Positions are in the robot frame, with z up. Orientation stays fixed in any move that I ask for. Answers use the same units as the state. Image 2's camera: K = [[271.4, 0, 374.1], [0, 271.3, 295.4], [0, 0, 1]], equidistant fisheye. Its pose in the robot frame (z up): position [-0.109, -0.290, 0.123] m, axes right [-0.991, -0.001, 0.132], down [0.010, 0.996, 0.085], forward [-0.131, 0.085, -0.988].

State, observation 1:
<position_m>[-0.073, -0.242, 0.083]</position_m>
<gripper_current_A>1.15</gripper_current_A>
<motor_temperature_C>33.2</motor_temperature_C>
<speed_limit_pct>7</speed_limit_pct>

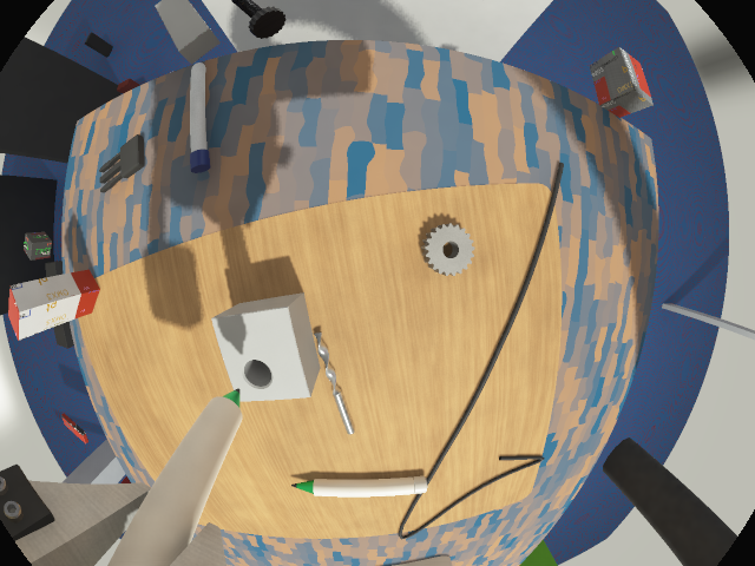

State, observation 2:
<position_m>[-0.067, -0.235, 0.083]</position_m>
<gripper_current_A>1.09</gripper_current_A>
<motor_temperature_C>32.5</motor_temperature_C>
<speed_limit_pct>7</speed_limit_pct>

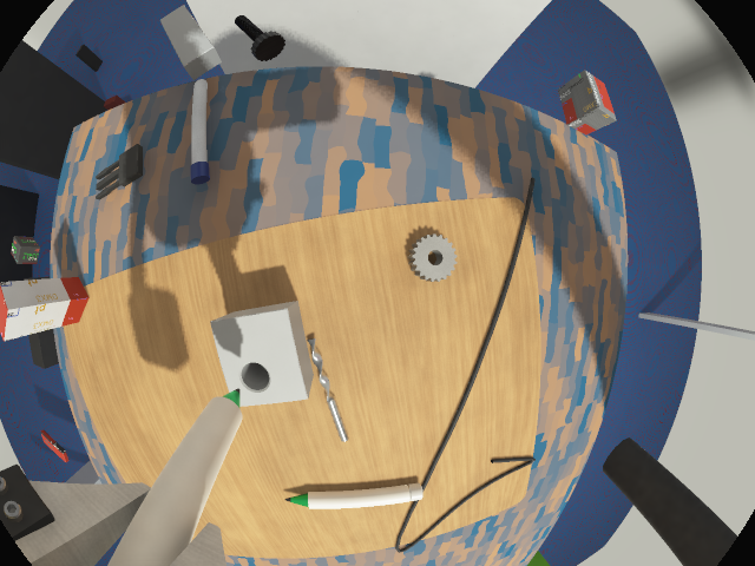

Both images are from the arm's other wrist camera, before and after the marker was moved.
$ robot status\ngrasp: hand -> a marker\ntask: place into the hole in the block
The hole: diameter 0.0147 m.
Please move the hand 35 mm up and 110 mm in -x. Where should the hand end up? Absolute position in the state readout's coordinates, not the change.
[-0.177, -0.235, 0.118]
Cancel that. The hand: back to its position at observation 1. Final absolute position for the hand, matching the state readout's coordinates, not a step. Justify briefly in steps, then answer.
Now at [-0.067, -0.235, 0.083]
Move by [-0.006, -0.007, 0.000]
x: -0.067 - 0.006 = -0.073
y: -0.235 - 0.007 = -0.242
z: 0.083 + 0.000 = 0.083
So: [-0.073, -0.242, 0.083]
